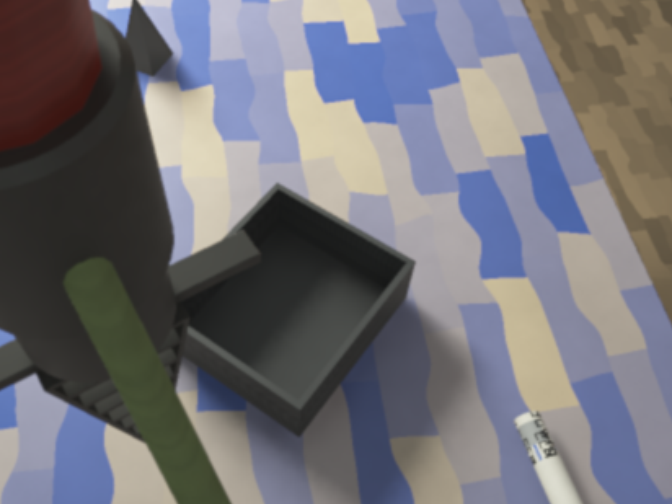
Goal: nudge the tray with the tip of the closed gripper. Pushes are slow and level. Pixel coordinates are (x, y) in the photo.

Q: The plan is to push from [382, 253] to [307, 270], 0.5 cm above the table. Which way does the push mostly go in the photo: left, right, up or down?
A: left

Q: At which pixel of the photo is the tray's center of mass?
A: [287, 308]

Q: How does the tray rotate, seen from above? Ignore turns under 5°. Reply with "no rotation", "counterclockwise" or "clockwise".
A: counterclockwise
